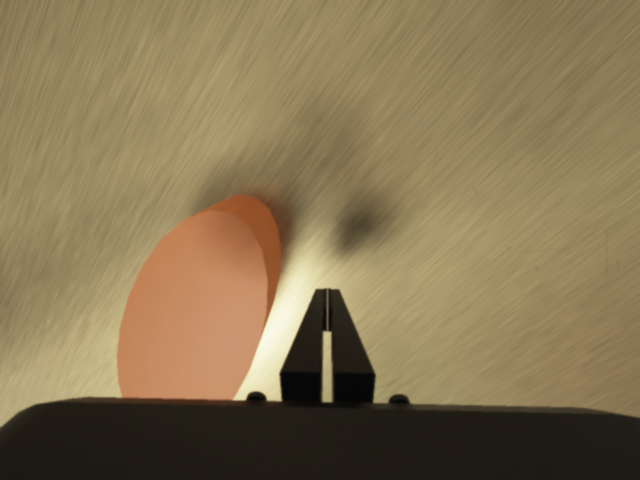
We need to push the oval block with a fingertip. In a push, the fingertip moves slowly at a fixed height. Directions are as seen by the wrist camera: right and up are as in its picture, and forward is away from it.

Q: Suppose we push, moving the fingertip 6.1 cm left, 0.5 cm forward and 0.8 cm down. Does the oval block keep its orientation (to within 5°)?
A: No
